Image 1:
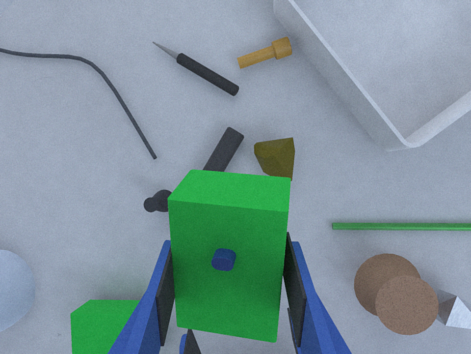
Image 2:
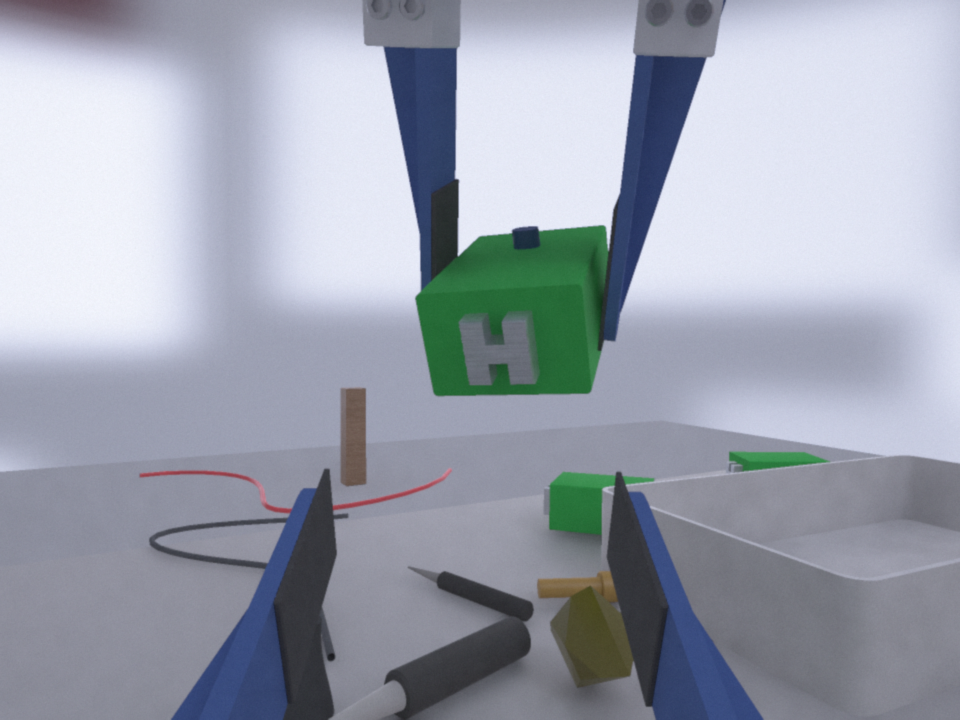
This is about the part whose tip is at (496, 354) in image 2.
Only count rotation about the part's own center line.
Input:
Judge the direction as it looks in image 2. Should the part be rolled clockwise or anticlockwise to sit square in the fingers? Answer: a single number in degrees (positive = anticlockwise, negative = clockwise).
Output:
-10.4
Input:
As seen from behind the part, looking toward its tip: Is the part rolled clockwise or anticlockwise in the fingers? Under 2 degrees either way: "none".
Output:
clockwise
